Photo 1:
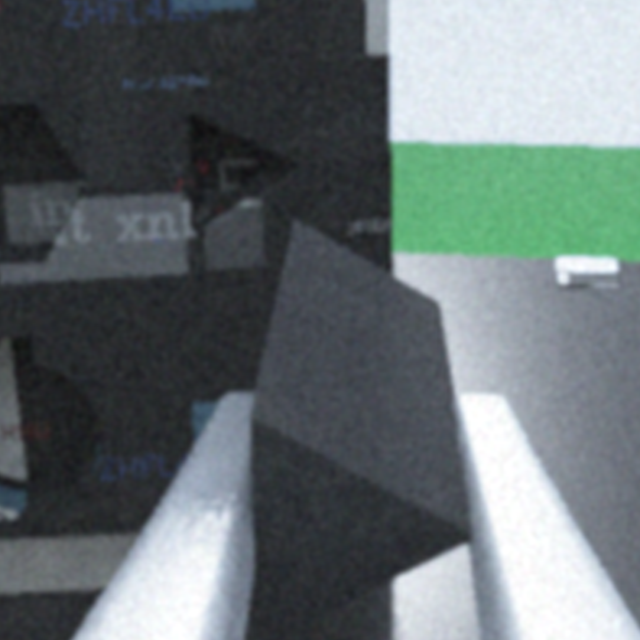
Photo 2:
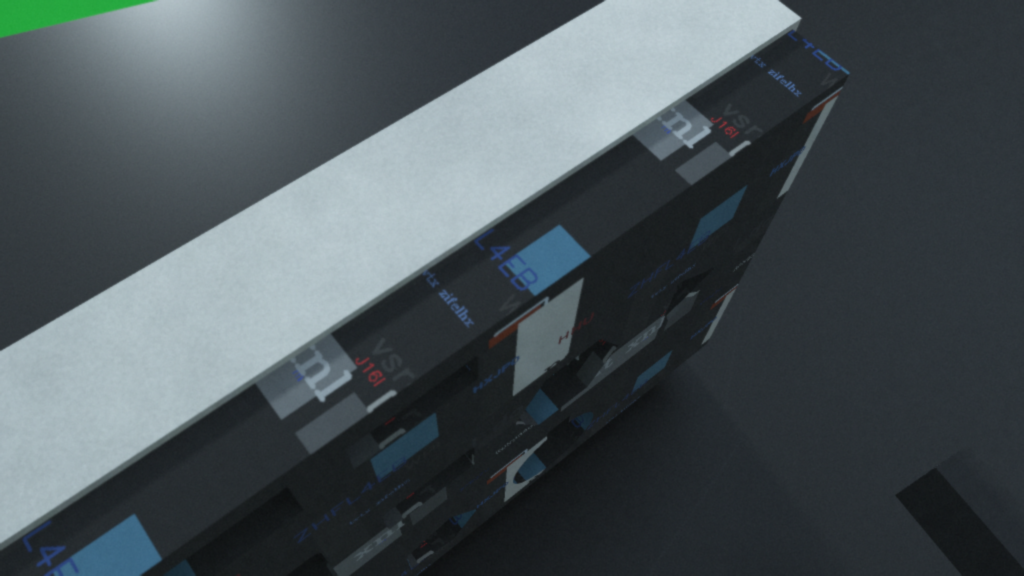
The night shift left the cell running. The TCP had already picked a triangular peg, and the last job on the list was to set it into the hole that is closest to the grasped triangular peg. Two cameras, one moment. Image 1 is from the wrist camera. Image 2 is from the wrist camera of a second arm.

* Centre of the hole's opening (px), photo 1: [226, 173]
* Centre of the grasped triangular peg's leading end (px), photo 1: [343, 301]
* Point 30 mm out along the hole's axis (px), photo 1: [231, 213]
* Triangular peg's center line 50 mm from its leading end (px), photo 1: [332, 470]
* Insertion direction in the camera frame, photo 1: [-0.12, -0.27, 0.96]
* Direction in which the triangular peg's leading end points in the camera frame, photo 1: [0.01, -0.26, 0.96]
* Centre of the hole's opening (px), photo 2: [688, 292]
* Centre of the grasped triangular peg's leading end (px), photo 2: [932, 469]
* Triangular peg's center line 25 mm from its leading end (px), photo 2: [1011, 560]
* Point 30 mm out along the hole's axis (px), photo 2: [772, 373]
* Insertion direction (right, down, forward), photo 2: [-0.63, -0.69, 0.36]
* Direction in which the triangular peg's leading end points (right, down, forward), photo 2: [-0.52, -0.75, 0.41]
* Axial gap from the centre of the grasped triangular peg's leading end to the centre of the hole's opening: 71.3 mm
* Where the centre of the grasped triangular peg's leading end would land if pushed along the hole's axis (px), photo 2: [720, 269]
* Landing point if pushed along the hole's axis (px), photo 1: [298, 178]
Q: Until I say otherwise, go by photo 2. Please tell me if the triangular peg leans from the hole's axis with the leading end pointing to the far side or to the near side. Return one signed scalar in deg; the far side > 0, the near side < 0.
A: 4
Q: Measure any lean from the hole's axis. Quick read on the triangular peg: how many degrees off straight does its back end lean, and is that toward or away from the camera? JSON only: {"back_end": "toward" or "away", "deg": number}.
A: {"back_end": "toward", "deg": 4}
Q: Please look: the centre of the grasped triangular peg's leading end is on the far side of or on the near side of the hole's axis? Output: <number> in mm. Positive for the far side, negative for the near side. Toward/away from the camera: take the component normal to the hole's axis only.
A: 8.1
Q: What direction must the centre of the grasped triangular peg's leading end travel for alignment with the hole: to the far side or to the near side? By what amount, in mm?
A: Near side, 8.1 mm
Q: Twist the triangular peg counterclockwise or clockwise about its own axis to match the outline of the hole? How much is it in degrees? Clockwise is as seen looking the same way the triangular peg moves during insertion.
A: Counterclockwise, 2°
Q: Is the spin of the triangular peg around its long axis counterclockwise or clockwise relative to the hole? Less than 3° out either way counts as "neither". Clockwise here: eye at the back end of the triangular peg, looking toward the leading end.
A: neither
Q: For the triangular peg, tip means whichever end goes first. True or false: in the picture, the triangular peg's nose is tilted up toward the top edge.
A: True
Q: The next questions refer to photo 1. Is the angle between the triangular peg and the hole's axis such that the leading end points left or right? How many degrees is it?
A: Right, 8°
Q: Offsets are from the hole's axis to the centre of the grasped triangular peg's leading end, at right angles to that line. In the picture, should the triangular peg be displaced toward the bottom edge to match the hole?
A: No
